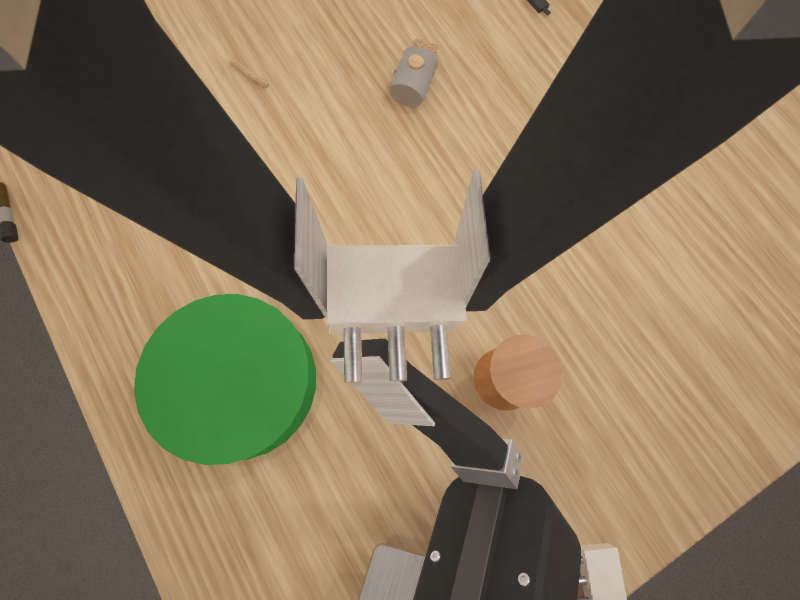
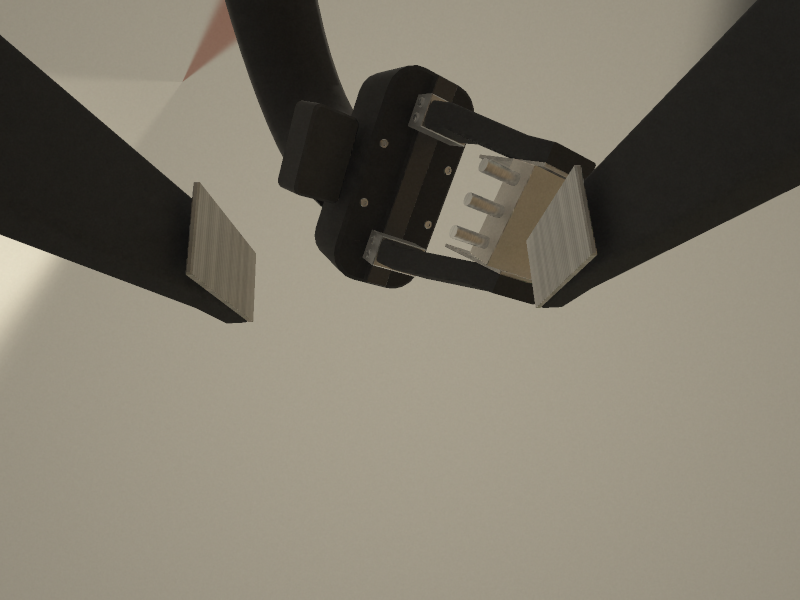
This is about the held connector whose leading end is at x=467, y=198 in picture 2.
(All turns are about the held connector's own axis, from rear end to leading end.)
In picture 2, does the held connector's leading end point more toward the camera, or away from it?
toward

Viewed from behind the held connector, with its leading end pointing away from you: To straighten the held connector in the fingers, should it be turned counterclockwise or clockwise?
clockwise

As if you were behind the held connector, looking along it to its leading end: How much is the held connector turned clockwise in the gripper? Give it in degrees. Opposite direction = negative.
-6

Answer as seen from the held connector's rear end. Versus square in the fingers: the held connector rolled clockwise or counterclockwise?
counterclockwise

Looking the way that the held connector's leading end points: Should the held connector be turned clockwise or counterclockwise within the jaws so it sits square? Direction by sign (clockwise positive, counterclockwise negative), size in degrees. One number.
+6
